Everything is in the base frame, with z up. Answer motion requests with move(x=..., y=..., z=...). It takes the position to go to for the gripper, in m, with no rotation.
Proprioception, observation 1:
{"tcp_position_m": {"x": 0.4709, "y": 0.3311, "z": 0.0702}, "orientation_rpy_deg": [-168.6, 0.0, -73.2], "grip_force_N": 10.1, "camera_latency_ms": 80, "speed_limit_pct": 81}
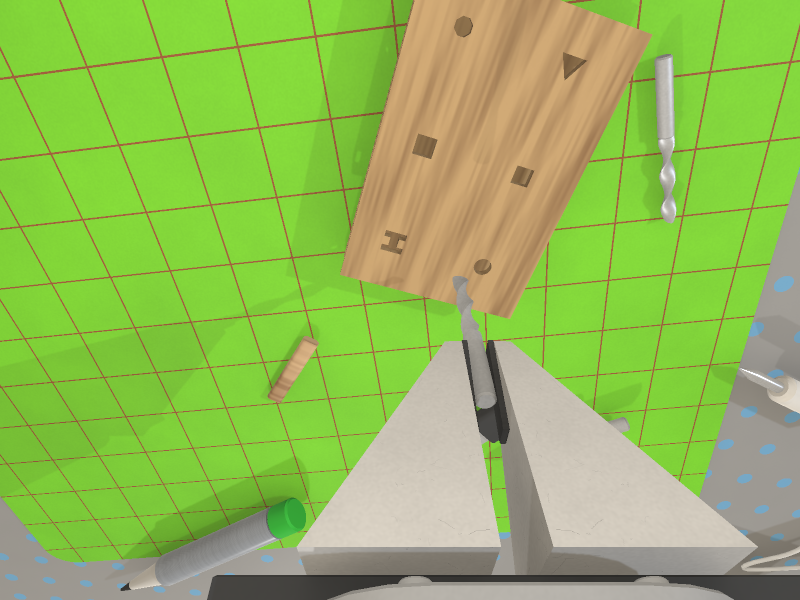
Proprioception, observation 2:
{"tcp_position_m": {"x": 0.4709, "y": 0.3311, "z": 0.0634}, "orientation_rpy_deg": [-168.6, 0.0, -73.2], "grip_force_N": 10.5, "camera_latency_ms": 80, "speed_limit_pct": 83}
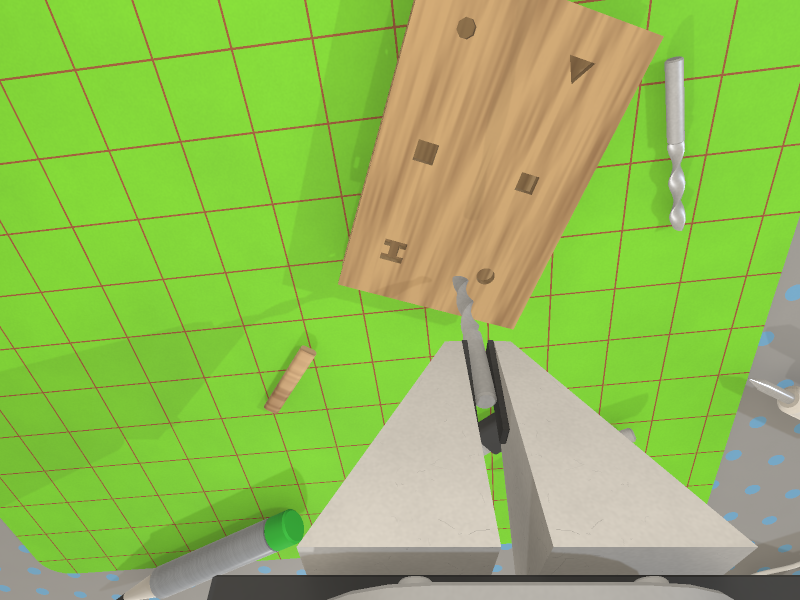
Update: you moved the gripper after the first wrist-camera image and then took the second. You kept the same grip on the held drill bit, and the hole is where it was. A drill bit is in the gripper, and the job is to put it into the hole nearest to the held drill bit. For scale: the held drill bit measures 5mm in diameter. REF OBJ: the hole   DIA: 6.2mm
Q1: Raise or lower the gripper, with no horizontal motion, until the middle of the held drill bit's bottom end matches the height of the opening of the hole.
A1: move(x=0.4709, y=0.3311, z=0.0554)

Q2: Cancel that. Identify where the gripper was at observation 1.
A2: {"x": 0.4709, "y": 0.3311, "z": 0.0702}

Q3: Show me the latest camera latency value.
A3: 80 ms
